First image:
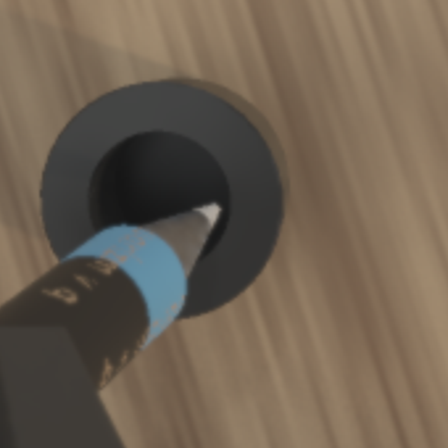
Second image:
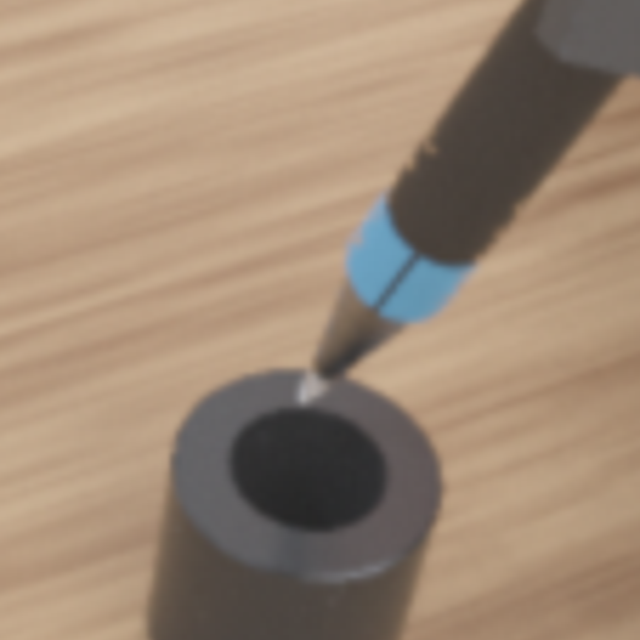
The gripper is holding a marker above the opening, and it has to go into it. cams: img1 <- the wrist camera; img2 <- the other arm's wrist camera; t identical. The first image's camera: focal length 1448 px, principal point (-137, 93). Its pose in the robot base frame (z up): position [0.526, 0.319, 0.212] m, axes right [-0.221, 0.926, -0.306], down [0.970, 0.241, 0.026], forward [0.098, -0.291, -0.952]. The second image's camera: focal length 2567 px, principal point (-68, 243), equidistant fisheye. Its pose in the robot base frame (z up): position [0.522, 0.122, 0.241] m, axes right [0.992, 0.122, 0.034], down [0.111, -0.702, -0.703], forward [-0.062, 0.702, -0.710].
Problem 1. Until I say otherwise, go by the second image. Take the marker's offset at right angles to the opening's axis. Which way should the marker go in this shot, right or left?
It should go right.
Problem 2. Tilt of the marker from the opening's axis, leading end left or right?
Left
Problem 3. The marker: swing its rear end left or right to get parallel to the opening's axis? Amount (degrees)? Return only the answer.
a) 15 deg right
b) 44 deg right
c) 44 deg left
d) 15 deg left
d
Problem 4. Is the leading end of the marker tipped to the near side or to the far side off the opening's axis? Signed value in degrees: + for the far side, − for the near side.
9
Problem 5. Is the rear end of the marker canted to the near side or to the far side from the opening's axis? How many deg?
Near side, 9 deg
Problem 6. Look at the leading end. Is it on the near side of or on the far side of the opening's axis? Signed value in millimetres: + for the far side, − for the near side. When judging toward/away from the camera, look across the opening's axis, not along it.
7
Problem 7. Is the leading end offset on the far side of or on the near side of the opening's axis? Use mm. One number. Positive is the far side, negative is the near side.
7
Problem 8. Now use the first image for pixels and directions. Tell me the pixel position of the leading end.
(214, 209)
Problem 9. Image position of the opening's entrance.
(158, 201)
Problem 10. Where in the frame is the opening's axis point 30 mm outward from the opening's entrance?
(126, 229)
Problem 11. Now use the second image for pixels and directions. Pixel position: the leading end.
(302, 398)
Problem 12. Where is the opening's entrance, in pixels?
(308, 468)
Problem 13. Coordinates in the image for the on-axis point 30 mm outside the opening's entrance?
(350, 276)
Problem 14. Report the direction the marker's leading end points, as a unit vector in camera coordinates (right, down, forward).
[-0.24, 0.51, 0.82]
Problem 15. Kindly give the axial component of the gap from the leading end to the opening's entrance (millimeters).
3 mm
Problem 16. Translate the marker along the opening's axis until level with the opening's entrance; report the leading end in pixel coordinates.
(298, 418)
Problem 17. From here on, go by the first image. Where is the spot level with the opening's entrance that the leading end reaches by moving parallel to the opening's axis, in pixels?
(216, 206)
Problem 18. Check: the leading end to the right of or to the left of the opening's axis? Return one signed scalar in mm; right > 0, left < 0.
7
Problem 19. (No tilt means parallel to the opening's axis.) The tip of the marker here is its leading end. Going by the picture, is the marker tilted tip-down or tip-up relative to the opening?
tip-up
